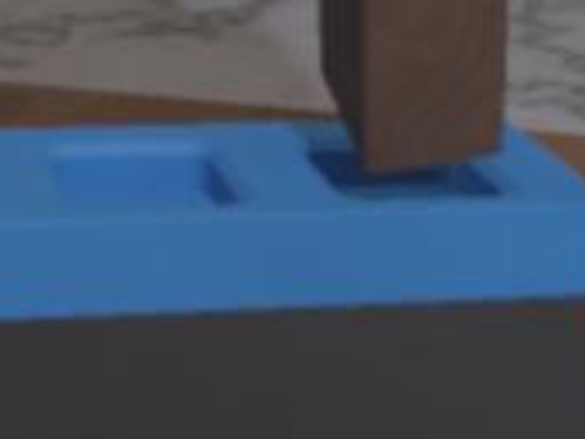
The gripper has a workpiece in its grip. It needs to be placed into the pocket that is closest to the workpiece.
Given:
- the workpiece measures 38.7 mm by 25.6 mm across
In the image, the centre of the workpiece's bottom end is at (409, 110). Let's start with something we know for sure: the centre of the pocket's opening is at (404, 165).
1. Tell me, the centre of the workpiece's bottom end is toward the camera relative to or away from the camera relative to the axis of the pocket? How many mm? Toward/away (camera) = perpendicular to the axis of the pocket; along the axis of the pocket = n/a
Can't tell exactly from this view: somewhere between 8.0 mm toward and 3.0 mm away. I'd look again from closer, or from another side.
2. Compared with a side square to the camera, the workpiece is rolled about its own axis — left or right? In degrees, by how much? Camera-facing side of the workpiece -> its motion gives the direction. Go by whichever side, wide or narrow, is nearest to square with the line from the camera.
right, 14 degrees
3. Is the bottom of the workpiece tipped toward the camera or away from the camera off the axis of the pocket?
away
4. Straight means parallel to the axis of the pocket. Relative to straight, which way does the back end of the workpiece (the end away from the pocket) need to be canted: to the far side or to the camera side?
Far side
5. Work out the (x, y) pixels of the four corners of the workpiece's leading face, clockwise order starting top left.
(317, 67), (450, 50), (505, 155), (365, 174)
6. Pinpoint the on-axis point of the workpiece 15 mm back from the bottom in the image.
(409, 32)
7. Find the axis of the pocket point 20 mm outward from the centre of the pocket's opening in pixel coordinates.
(408, 52)
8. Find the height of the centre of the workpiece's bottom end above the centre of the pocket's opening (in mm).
9.7 mm
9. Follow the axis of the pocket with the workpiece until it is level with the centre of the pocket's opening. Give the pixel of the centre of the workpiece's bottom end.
(407, 164)
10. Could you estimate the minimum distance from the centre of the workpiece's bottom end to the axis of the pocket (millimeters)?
1.3 mm
